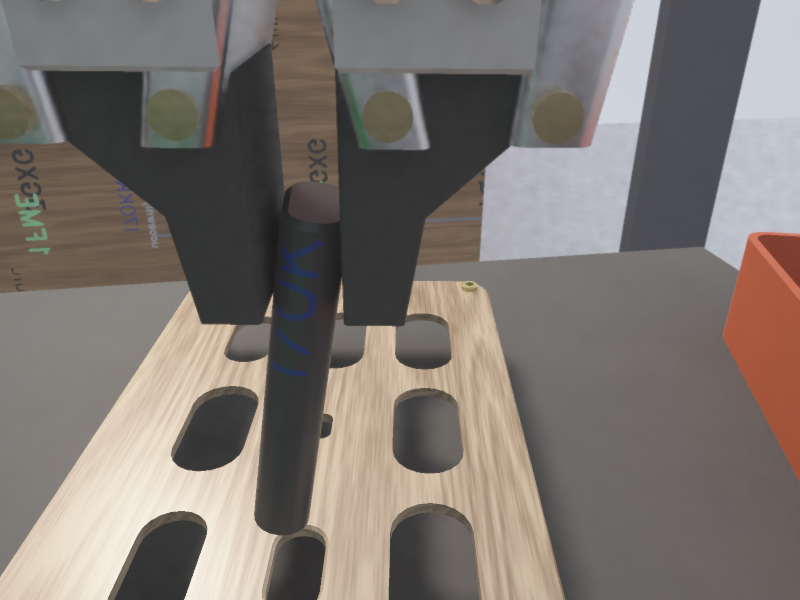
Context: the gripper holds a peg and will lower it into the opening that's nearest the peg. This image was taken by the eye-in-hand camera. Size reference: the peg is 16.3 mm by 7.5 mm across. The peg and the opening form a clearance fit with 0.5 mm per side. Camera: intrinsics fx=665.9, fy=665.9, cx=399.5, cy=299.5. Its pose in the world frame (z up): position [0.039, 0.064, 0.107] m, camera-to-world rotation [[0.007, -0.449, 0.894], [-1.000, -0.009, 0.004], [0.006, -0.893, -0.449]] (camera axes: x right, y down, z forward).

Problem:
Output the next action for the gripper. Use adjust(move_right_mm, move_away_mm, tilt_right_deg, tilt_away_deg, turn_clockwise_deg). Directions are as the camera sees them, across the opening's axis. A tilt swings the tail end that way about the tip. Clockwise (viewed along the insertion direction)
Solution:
adjust(1.0, 4.6, -9, 1, 6)
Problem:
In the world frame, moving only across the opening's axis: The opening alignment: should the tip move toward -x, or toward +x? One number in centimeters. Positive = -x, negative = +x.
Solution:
-0.5
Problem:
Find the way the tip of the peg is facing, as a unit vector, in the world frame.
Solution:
[-0.01, 0.15, -0.99]
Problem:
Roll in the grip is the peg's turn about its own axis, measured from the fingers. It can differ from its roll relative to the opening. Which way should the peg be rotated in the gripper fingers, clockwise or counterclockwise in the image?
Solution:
Clockwise
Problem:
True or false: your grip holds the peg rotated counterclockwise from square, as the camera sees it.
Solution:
True
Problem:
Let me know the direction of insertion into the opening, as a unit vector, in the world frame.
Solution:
[0.00, 0.00, -1.00]
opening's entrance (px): (296, 566)
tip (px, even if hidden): (283, 496)
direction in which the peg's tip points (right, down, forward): [-0.16, 0.89, 0.43]
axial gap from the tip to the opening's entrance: 1.9 cm
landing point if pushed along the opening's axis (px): (292, 590)
